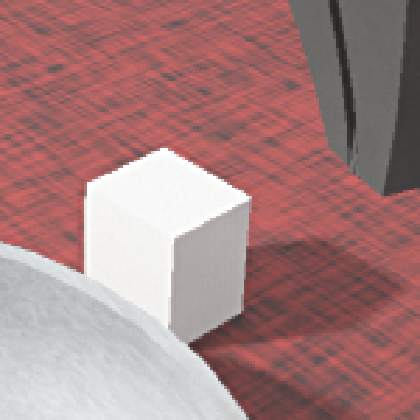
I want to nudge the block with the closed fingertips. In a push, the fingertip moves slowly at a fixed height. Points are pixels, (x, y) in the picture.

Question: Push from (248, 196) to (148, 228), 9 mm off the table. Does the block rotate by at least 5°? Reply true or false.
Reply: true
